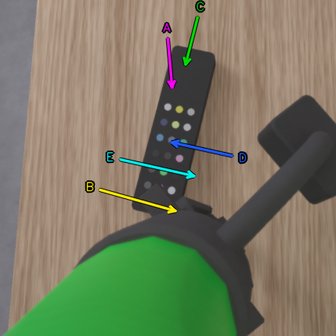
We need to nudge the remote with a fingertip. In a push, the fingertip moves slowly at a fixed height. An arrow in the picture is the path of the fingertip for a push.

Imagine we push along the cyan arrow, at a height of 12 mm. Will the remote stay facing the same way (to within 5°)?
No
